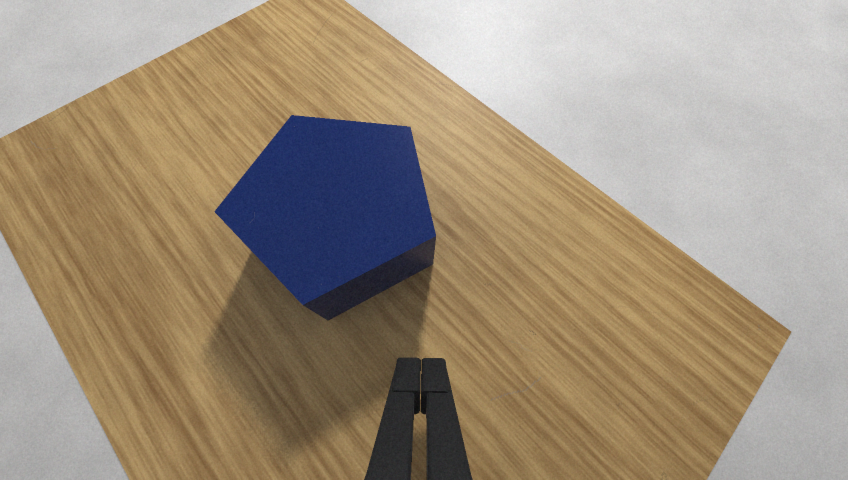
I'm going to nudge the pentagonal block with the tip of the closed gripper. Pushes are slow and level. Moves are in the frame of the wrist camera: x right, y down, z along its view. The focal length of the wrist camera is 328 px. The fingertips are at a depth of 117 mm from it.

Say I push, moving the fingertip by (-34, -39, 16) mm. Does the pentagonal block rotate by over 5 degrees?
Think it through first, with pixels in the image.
The push goes from (421, 368) to (337, 257).
In the image, it goes mostly up.
The center of mass is at (341, 211).
The push's line passes left of the center of mass.
Pushing up, left of the center of mass, turns it clockwise.
Answer: Yes.
